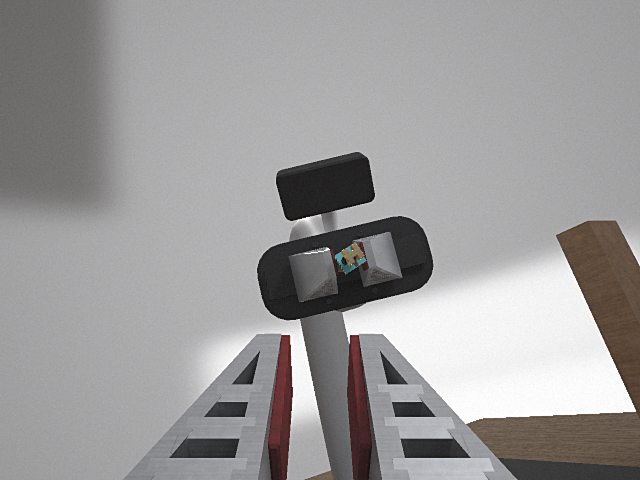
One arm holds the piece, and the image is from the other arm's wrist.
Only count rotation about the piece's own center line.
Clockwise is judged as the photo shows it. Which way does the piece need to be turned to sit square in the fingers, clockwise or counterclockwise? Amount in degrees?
19 degrees clockwise
